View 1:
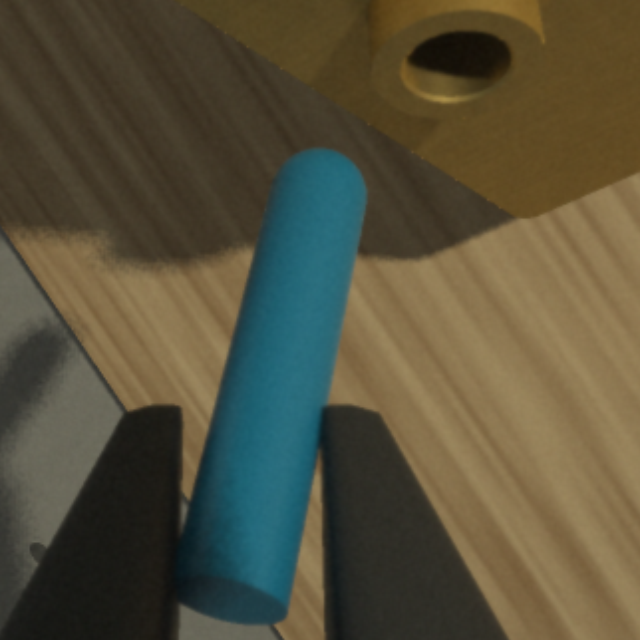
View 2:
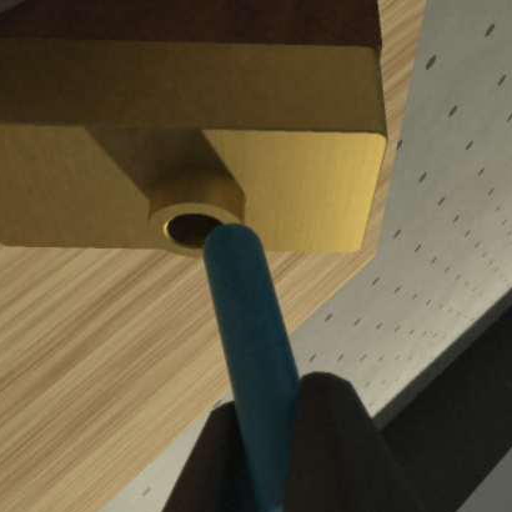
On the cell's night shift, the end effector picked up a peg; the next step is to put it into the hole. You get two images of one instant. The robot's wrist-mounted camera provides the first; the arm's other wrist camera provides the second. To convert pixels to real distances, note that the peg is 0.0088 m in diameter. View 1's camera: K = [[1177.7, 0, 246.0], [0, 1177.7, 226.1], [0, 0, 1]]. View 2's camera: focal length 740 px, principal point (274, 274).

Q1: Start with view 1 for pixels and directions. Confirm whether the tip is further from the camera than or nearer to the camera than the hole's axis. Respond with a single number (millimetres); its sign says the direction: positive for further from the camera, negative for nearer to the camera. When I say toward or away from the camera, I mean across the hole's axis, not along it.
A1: +2
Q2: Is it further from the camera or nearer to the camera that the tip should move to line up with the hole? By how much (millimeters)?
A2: Nearer, 2 mm
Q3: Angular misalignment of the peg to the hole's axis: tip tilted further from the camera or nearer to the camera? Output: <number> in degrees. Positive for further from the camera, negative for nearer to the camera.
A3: +8
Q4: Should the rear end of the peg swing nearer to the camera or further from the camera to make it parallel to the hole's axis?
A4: Further
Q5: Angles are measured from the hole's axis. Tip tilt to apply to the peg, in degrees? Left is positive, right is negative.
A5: +11°
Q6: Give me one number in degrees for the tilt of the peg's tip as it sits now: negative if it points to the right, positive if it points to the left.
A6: -11°
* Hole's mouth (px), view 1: (457, 67)
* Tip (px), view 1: (326, 161)
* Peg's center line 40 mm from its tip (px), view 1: (234, 569)
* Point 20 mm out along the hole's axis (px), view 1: (479, 254)
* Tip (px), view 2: (227, 230)
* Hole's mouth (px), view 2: (196, 231)
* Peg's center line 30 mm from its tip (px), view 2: (273, 415)
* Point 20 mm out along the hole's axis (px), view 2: (189, 341)
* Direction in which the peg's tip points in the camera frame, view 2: [-0.23, -0.80, 0.55]
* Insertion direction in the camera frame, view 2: [0.00, -0.86, 0.51]
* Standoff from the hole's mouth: 8 mm
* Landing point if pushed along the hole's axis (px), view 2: (229, 189)
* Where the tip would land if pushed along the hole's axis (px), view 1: (323, 96)
